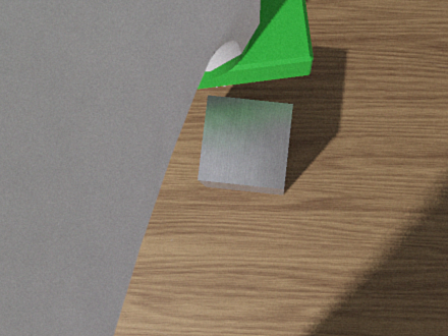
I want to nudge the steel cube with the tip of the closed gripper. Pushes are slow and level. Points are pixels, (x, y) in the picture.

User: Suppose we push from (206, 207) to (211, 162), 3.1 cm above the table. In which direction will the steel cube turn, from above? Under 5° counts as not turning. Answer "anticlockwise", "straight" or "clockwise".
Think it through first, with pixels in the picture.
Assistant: In the picture, it goes mostly up.
The center of mass is at (247, 147).
The push's line passes left of the center of mass.
Pushing up, left of the center of mass, turns it clockwise.
Answer: clockwise
